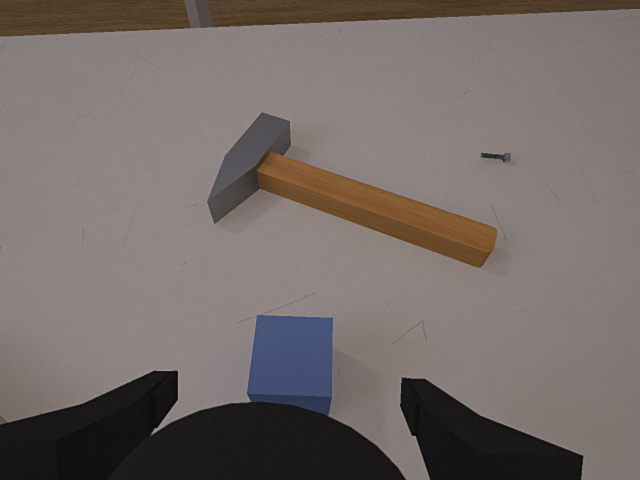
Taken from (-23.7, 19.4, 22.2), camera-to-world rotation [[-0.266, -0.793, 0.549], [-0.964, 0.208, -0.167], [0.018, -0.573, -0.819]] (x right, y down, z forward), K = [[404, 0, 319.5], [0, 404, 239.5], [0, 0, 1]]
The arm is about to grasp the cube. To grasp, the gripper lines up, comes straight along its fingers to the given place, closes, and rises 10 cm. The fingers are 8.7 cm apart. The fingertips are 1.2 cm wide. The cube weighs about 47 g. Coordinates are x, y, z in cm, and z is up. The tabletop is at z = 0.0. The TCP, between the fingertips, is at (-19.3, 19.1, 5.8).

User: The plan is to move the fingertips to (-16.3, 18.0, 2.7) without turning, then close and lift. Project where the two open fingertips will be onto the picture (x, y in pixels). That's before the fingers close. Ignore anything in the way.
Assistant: (213, 335) and (386, 340)

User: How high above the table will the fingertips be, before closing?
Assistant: 2.7 cm

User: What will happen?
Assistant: It's held firmly, and lifts cleanly.

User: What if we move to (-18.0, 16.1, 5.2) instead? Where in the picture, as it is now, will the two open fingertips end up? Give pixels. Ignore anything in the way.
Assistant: (250, 340) and (450, 345)

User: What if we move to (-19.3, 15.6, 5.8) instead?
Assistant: (267, 361) and (481, 368)

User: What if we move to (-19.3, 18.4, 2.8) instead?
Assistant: (213, 399) and (403, 404)
